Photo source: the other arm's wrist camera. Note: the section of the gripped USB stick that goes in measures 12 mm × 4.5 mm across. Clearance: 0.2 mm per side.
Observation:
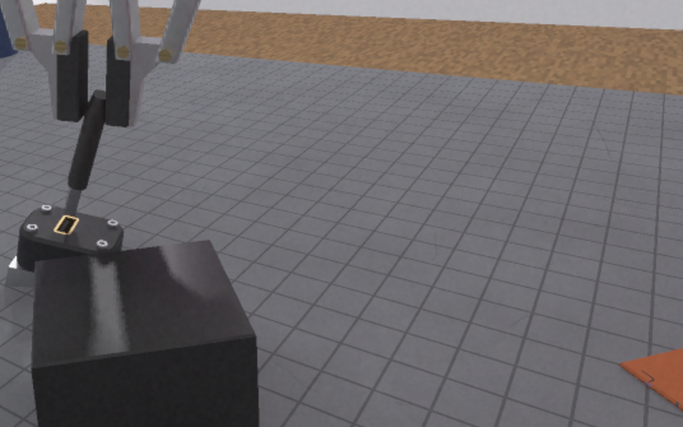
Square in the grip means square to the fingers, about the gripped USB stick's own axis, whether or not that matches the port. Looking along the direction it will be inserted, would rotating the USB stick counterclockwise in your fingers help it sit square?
No
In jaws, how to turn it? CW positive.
+13°
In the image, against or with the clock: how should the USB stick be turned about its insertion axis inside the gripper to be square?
with the clock
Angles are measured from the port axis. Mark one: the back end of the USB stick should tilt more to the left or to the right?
left
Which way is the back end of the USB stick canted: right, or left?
It's canted right.
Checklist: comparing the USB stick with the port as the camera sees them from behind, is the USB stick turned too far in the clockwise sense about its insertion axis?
No
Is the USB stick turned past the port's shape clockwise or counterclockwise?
counterclockwise
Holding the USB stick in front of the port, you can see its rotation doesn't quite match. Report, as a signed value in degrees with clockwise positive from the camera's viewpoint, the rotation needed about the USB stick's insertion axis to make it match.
+13 degrees
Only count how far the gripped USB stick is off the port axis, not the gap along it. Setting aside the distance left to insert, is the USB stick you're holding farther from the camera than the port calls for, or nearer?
Farther
